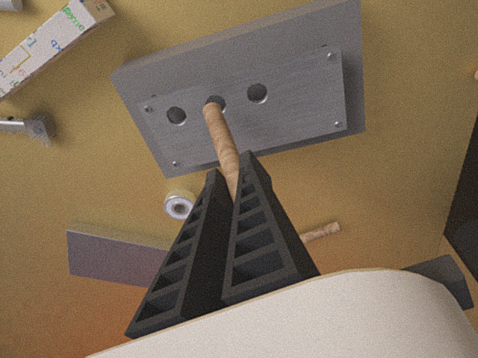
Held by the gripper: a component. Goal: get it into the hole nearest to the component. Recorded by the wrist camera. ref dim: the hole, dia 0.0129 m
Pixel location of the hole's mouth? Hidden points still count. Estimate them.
[215, 105]
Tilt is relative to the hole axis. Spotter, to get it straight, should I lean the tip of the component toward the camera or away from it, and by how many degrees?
Away from the camera, 8.6°
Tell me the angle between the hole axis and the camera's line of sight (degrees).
23.9°
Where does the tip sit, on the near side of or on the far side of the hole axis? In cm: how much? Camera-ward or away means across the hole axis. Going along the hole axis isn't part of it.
Near side, 0.2 cm
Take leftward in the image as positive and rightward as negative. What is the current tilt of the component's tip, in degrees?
19.1°
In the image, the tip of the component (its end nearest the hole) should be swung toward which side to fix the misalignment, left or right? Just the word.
right
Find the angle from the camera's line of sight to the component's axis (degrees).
37.8°
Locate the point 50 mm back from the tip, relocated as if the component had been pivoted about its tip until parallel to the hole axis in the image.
[202, 153]
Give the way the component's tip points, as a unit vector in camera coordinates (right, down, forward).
[-0.28, -0.74, 0.62]
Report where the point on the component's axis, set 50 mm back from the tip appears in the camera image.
[233, 168]
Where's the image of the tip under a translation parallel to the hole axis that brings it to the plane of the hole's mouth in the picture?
[213, 101]
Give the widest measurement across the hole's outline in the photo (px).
20 px
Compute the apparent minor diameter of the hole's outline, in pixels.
18 px
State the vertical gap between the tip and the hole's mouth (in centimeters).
1.2 cm
